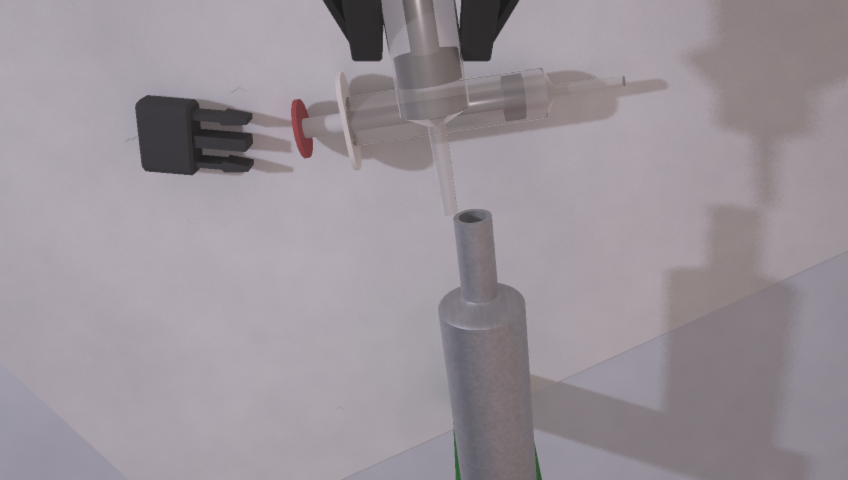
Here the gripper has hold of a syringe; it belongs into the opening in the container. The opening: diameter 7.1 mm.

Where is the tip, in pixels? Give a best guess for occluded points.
[450, 213]
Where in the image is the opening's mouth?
[472, 216]
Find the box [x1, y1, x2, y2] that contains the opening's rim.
[458, 210, 486, 222]
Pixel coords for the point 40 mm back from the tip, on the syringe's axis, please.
[423, 36]
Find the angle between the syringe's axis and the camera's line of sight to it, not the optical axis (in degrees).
69 deg
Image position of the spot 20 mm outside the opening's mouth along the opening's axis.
[464, 139]
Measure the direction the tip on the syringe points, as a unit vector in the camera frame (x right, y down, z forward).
[0.16, 0.91, 0.39]
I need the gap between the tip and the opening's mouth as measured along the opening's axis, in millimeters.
5 mm
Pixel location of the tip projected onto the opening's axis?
[470, 196]
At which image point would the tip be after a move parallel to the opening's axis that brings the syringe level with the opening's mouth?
[453, 233]
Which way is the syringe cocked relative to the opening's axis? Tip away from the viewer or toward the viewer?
Toward
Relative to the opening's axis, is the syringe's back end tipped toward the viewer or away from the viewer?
Away
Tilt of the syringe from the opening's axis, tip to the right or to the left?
Right
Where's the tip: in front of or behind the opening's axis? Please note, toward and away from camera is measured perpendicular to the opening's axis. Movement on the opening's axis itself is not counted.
In front
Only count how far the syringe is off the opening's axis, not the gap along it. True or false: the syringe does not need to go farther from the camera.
False
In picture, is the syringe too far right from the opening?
No
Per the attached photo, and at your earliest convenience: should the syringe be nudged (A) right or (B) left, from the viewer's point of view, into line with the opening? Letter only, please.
A
